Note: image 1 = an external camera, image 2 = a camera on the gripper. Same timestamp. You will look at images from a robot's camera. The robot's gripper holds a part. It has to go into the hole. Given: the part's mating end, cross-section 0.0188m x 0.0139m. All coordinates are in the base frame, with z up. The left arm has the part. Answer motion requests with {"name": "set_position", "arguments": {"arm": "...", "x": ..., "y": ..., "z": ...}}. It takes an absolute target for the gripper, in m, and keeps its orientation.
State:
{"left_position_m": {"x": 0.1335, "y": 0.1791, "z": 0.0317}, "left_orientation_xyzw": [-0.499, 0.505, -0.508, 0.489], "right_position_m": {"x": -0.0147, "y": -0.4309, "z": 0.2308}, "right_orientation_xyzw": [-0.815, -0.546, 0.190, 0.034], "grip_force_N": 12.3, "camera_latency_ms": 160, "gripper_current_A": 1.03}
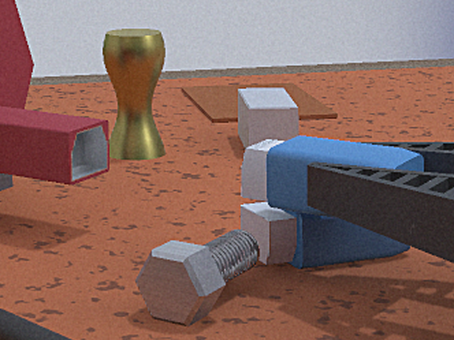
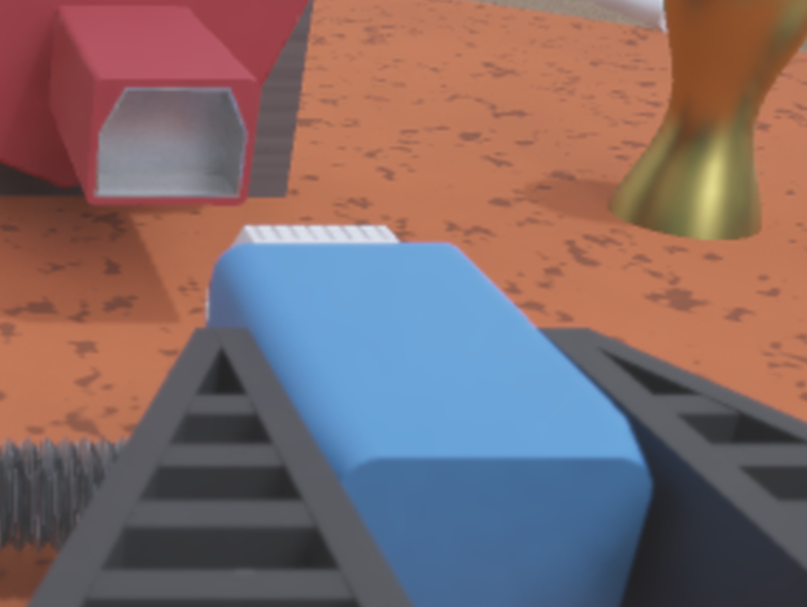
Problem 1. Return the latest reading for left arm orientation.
[-0.499, 0.505, -0.508, 0.489]
